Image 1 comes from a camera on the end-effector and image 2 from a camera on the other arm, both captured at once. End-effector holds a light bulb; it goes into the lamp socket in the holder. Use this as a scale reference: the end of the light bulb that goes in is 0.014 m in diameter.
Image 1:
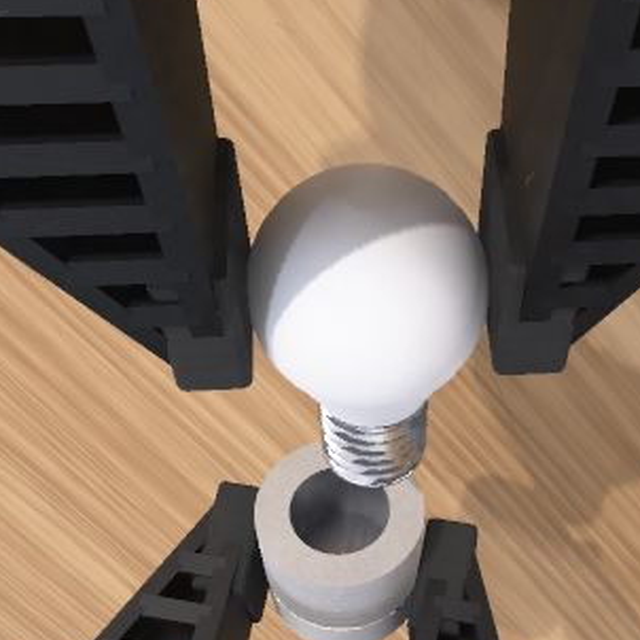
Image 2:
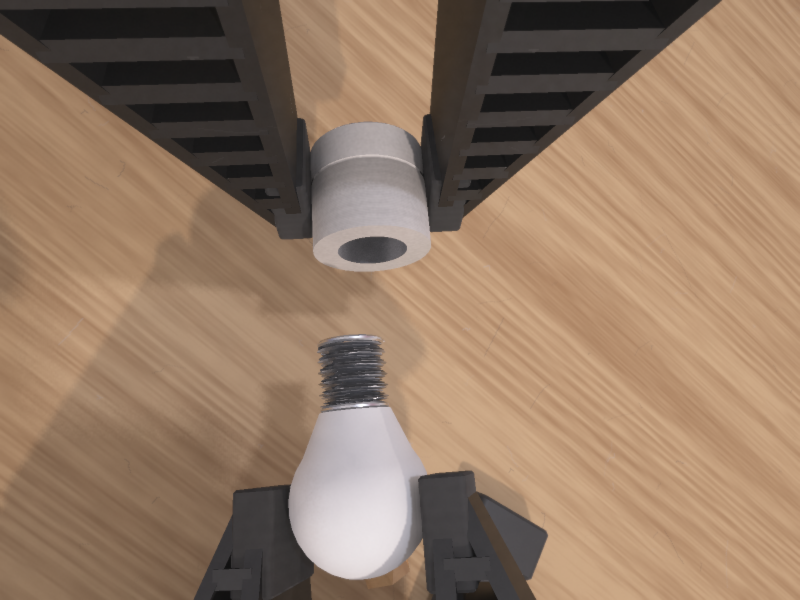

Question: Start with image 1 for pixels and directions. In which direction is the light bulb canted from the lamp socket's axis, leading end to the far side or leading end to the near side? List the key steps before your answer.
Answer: Leading end at [374, 446]
30 mm back along its center line: [368, 290]
If it were straight, that would be at [369, 299]
The difference has a component of 8.7 px to the far side
At about 7.04 px/mm, that's 8.7 / 7.04 = 1.2 mm
Its tail end leans asin(1.2 / 30) = 2° that way, so its leading end points to the near side
Final answer: near side
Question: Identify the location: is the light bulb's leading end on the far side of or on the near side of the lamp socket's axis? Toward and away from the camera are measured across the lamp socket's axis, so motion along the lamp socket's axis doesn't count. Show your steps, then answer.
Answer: Image 1: leading end at [374, 446], lamp socket at [339, 509]
Image 2: leading end at [350, 340], lamp socket at [372, 250]
Let g be the gap along the axis, d the offset away from image 1's camera, and s the offset to the right in image 1
s ≈ 5.4 mm
In image 1 it looks 7.9 mm out along the axis: 0.49 g + 0.87 d - 0.03 s = 7.9
In image 2 it looks 17.9 mm out along the axis: 0.92 g + 0.37 d + 0.09 s = 17.9
Solving: g = 19.7 mm, d = -1.8 mm
Final answer: near side
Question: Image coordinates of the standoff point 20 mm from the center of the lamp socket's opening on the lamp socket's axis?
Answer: [333, 436]
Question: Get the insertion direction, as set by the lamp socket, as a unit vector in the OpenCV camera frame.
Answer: [-0.04, 0.51, 0.86]
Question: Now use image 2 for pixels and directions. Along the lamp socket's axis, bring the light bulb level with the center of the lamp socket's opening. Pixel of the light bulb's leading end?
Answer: [346, 251]
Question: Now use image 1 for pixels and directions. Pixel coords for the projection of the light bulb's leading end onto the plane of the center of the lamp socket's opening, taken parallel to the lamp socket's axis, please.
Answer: [376, 517]
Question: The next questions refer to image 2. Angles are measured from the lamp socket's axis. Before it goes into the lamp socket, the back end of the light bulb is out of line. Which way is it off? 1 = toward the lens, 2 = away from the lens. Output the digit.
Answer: 2
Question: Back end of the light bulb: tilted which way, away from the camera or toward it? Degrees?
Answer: Away from the camera, 2°
